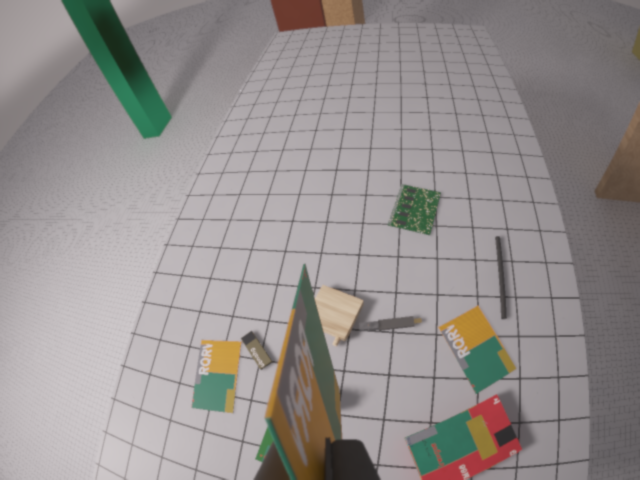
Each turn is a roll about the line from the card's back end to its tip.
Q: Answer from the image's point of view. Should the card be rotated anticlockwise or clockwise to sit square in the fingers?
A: Clockwise

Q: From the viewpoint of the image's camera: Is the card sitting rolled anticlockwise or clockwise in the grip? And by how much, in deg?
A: Anticlockwise, 14 degrees
